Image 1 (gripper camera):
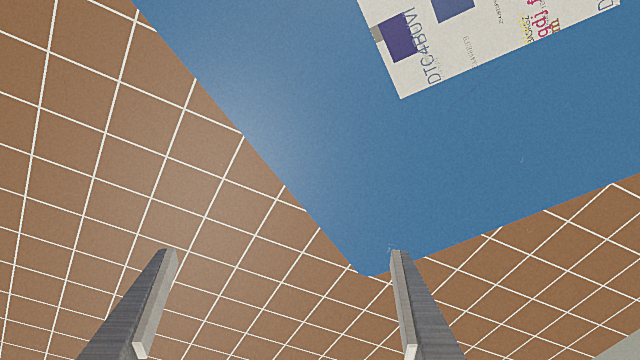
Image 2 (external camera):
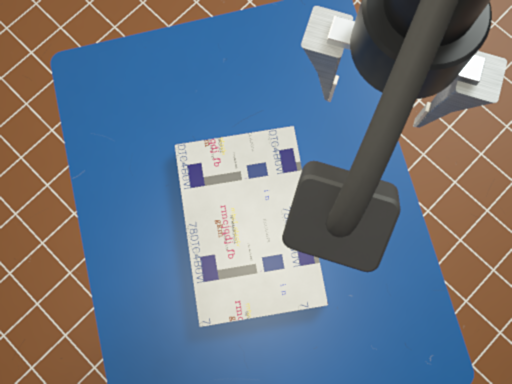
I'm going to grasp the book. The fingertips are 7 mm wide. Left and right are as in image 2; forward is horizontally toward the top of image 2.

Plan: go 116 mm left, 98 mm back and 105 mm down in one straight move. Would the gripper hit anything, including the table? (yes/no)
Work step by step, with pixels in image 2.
Path of the gripper's tip: (372, 110) to (219, 262)
Height above the table: 176 mm to 71 mm
Nothing is in the way.
Answer: no
